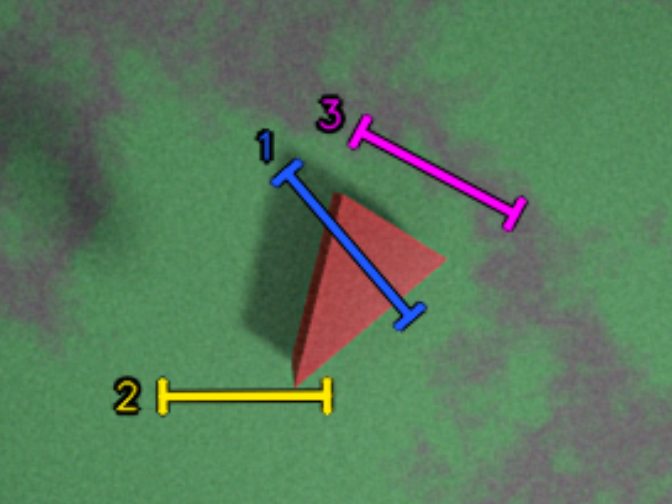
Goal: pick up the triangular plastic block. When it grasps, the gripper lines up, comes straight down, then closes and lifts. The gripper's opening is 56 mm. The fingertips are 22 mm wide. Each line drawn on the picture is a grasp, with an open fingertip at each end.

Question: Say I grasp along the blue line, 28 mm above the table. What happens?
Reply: It's held firmly, and lifts cleanly.
